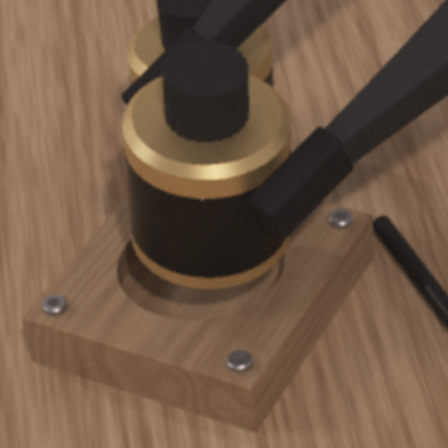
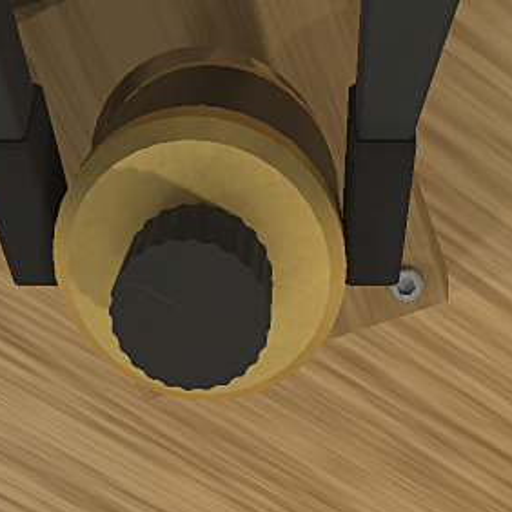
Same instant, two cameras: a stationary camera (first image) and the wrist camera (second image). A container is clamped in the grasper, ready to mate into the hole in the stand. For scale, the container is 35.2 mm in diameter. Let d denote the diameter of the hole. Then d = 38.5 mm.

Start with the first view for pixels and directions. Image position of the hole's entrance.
(200, 262)
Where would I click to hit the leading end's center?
(210, 237)
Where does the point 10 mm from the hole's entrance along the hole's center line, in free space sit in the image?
(196, 228)
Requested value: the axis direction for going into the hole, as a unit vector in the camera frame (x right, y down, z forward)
[0.07, 0.69, 0.72]
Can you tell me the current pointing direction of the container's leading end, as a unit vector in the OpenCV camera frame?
[-0.01, 0.63, 0.78]
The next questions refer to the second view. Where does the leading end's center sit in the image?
(219, 187)
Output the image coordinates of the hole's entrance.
(210, 181)
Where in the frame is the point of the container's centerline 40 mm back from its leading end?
(196, 291)
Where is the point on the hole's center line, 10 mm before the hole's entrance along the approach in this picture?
(198, 201)
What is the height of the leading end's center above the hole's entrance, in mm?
8 mm
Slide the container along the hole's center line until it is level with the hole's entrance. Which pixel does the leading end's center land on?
(228, 172)
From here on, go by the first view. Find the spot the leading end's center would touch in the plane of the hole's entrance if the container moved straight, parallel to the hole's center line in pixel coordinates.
(213, 265)
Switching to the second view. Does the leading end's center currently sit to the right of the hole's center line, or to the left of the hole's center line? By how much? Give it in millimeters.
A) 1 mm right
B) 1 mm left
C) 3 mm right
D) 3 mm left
C
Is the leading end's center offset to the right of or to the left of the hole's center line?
Right
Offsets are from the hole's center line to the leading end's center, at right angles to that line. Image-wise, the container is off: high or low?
High
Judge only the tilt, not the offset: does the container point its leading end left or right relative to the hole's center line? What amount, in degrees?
Left, 6°
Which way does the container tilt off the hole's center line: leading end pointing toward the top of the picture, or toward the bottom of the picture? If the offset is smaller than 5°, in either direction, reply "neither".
neither
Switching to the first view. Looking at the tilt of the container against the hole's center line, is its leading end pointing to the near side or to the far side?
Far side
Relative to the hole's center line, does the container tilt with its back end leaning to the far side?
No
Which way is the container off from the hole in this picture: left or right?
right
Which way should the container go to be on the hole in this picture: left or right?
left
